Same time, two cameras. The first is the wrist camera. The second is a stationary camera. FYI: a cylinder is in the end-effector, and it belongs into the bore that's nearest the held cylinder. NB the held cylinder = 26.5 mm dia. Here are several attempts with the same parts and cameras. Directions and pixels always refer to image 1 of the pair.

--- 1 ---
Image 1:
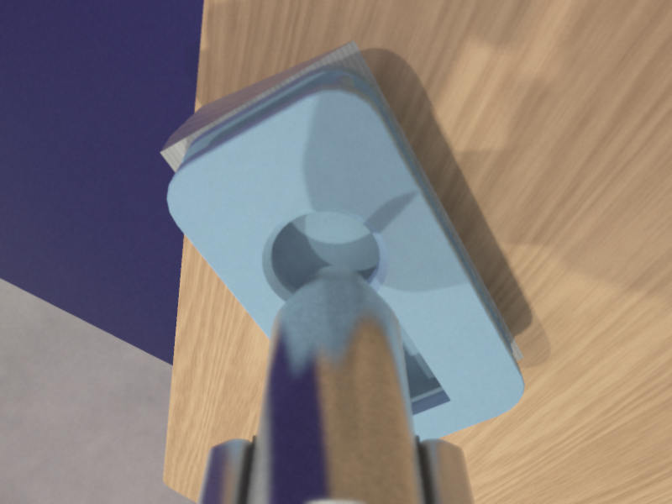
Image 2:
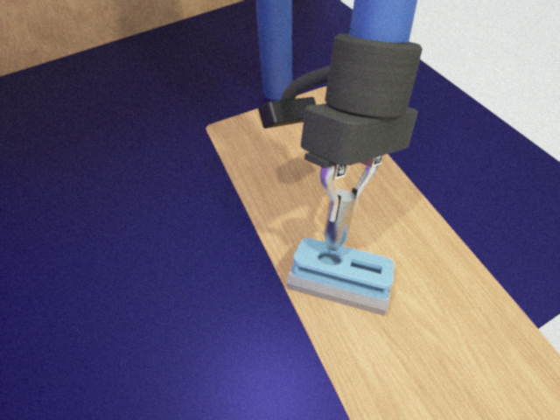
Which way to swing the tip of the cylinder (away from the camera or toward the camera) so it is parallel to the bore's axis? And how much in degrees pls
0 deg
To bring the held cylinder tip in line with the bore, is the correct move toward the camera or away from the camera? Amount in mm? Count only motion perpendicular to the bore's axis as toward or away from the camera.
Away, 0.1 mm
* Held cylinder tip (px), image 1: (335, 292)
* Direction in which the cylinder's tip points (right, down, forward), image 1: [0.00, -0.53, 0.85]
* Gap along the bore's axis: 11.8 mm

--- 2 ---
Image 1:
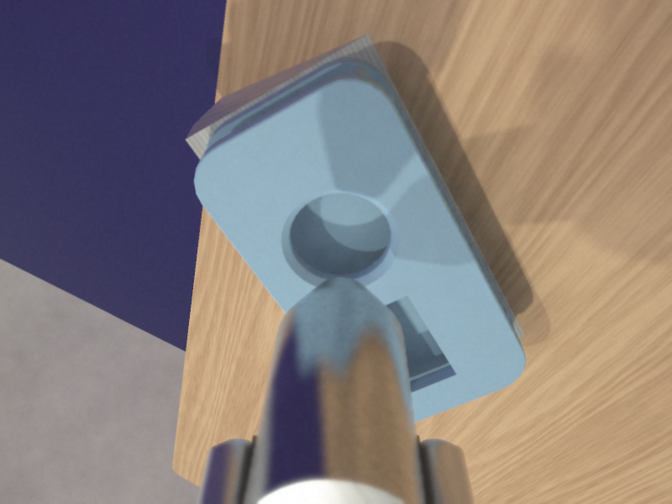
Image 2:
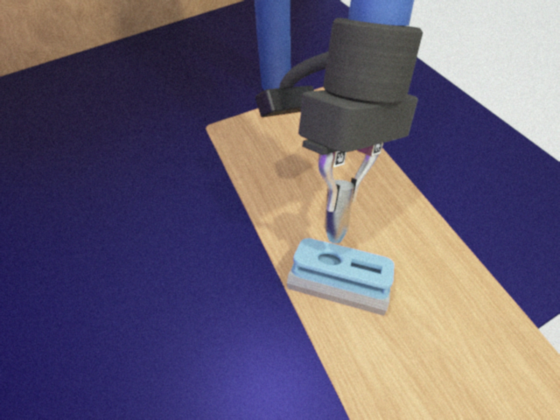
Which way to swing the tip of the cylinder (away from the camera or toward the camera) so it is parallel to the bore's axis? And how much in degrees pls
Toward, 5 deg
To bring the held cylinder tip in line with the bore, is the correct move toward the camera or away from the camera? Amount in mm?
Toward, 2.3 mm
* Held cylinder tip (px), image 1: (341, 304)
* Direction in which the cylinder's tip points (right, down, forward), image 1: [0.02, -0.45, 0.89]
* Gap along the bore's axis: 23.6 mm
